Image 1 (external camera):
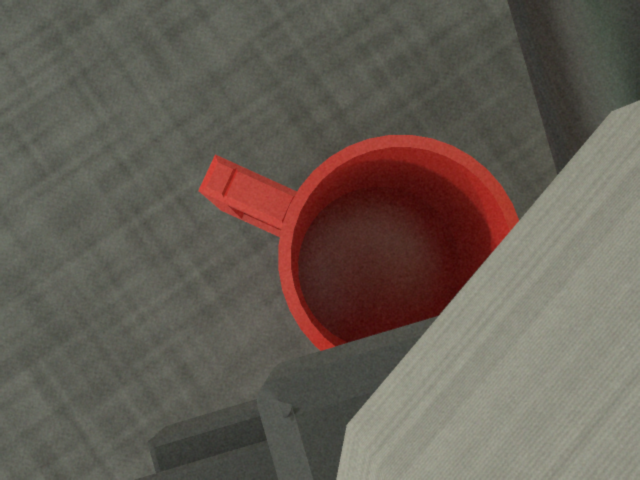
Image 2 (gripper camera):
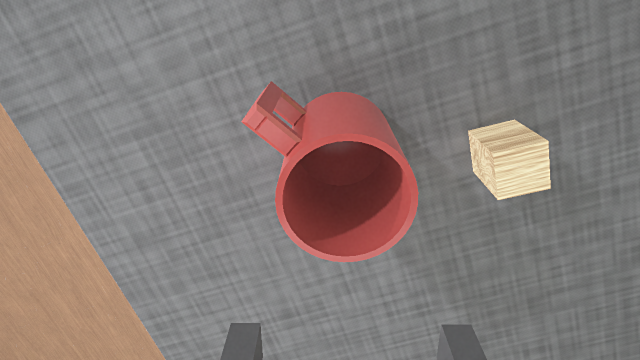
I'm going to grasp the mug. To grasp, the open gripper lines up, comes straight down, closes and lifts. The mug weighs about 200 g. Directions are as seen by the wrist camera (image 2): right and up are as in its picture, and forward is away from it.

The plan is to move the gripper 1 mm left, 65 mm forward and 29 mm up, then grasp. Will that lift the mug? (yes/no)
no

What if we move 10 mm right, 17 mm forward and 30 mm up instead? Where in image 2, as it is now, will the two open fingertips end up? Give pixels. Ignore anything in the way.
(291, 252) and (450, 253)

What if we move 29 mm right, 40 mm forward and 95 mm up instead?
(333, 112) and (475, 112)

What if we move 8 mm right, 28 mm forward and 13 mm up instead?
(289, 284) and (438, 285)
